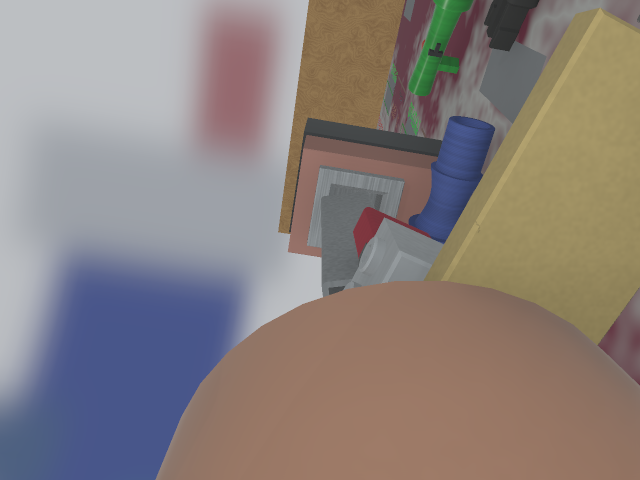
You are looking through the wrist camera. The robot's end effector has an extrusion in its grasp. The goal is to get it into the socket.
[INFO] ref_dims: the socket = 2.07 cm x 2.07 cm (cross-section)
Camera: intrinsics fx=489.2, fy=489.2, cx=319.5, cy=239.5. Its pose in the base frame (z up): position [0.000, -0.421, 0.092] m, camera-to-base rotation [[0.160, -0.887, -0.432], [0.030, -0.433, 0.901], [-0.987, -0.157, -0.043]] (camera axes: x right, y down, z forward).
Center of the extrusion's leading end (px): (347, 216)
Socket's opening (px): (354, 215)
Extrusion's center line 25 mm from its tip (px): (350, 234)
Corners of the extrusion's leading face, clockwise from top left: (320, 196), (368, 190), (372, 236), (326, 241)
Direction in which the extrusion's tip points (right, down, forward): [0.00, -0.31, 0.95]
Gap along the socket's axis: 4 mm
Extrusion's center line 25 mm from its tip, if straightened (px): (348, 241)
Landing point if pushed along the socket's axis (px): (346, 213)
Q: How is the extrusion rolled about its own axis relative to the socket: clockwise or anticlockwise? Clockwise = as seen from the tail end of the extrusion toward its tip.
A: Anticlockwise
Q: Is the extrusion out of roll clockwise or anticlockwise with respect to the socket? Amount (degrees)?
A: Anticlockwise, 16°
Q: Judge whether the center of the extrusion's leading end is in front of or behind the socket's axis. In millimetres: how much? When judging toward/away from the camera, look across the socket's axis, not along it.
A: In front, 1 mm
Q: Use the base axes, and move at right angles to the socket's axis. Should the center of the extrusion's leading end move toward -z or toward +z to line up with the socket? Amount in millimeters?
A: -z, 3 mm
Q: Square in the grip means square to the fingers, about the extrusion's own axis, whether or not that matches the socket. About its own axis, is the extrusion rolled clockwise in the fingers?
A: No
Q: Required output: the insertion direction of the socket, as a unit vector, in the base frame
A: [-0.03, 1.00, 0.00]
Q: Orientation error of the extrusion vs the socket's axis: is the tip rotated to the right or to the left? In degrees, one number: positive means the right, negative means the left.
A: -2
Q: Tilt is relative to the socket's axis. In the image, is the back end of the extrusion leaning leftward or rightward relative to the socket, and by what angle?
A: Rightward, 2°
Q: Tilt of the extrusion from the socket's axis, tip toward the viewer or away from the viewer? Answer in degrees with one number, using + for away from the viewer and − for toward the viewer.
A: 6
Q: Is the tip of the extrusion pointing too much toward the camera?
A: No
